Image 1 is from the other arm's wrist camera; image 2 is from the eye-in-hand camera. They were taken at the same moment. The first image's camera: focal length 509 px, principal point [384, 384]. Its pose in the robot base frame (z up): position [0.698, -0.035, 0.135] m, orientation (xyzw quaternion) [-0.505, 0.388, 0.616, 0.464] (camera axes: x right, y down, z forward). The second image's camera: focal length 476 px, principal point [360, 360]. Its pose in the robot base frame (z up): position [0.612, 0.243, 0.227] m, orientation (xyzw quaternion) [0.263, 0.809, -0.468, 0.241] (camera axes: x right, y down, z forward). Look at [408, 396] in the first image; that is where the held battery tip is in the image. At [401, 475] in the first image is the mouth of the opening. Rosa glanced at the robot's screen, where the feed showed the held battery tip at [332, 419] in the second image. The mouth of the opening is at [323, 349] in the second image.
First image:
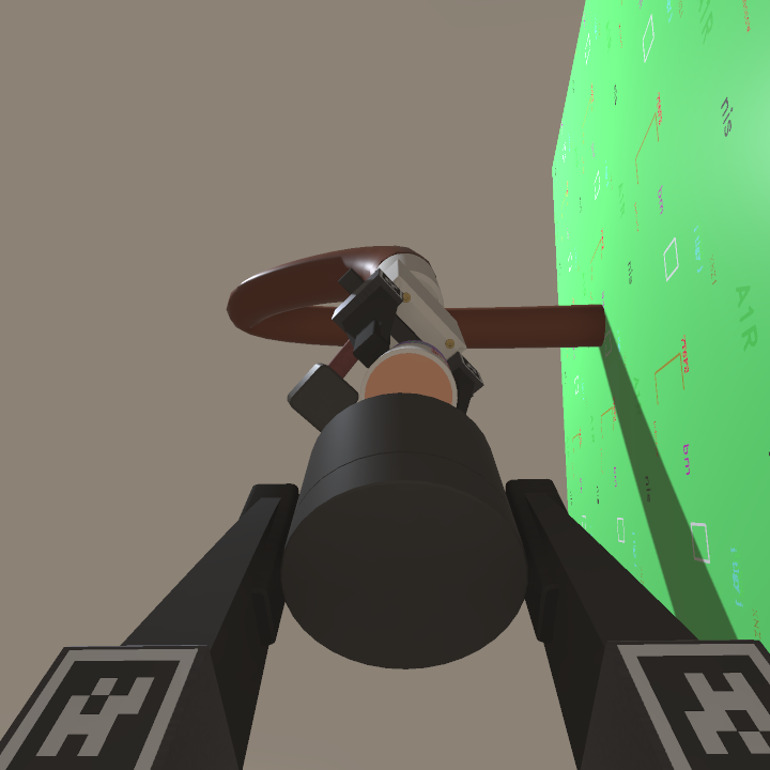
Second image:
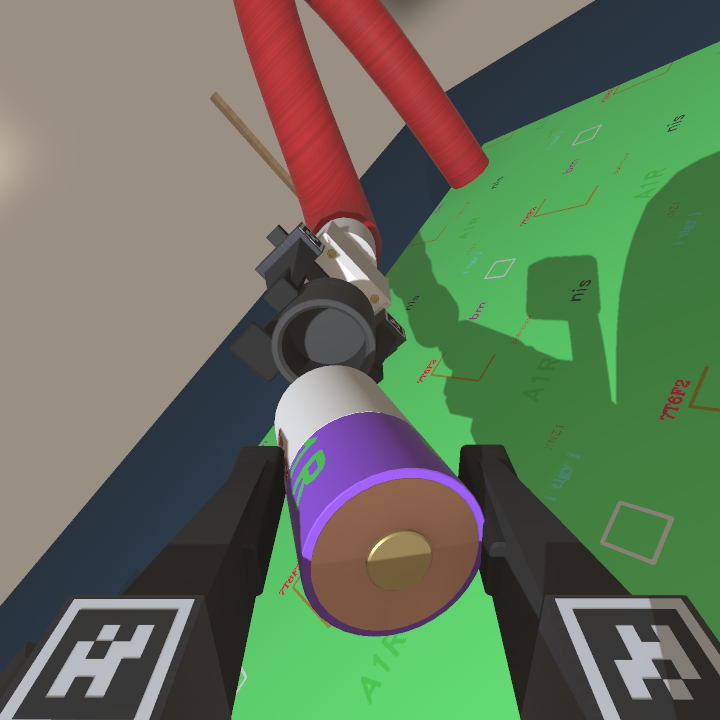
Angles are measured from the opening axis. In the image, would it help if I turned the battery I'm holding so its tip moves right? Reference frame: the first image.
Yes
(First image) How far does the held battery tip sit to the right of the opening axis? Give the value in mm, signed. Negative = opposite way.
+2.9
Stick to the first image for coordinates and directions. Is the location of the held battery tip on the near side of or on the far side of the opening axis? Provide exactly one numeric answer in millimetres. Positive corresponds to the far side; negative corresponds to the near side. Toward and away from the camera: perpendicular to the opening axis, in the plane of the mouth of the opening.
+7.5
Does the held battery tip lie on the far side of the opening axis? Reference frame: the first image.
Yes
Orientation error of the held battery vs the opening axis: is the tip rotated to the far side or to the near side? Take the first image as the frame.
Near side
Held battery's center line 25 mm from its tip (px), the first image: [410, 387]
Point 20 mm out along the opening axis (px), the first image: [400, 432]
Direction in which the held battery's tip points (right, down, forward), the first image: [-0.09, 0.13, -0.99]
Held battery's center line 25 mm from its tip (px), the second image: [351, 459]
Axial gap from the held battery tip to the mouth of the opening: 57.6 mm
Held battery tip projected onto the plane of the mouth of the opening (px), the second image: [342, 343]
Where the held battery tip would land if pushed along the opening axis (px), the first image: [414, 502]
